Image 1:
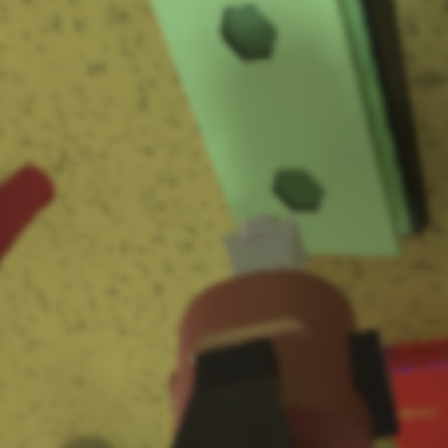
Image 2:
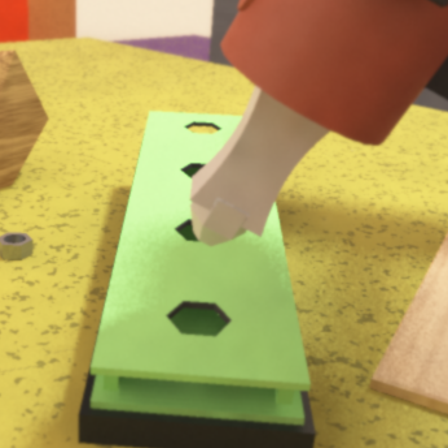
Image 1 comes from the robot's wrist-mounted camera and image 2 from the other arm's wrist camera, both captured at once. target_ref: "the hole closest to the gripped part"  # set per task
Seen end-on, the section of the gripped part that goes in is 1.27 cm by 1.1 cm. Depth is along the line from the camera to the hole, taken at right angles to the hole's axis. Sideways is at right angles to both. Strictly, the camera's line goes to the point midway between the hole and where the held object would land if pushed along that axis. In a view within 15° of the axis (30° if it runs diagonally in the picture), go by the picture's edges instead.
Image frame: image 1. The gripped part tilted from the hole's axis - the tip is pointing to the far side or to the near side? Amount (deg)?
16 degrees to the far side
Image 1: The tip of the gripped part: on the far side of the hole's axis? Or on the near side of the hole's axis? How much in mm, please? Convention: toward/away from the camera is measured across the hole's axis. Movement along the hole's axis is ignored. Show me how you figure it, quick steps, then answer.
Image 1: tip at (263, 223), hole at (297, 190)
Image 2: tip at (205, 237), hole at (198, 317)
Let g be the gap along the axis, d the offset away from image 1's camera, and s the offset to the right in image 1
s ≈ -2.5 mm
In image 1 it looks 9.7 mm out along the axis: 0.7 g + 0.72 d + 0.01 s = 9.7
In image 2 it looks 16.1 mm out along the axis: 0.82 g - 0.44 d - 0.36 s = 16.1
Solving: g = 16.9 mm, d = -3.0 mm
=> 3.0 mm to the near side
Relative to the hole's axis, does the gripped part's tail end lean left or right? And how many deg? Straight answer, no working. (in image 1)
20 degrees right
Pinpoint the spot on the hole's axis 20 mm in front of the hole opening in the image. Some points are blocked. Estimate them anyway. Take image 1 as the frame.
(262, 245)
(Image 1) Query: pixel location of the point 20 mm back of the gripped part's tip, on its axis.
(266, 282)
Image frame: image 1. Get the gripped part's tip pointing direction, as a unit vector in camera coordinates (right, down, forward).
[0.00, -0.70, 0.71]
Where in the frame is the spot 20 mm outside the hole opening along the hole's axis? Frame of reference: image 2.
(205, 233)
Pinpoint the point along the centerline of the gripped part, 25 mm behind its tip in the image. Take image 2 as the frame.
(270, 137)
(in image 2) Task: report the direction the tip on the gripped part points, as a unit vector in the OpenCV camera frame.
[-0.45, 0.76, 0.46]
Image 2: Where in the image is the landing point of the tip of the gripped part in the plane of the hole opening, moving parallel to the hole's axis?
(199, 307)
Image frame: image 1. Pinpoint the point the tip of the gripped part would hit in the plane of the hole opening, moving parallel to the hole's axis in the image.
(293, 176)
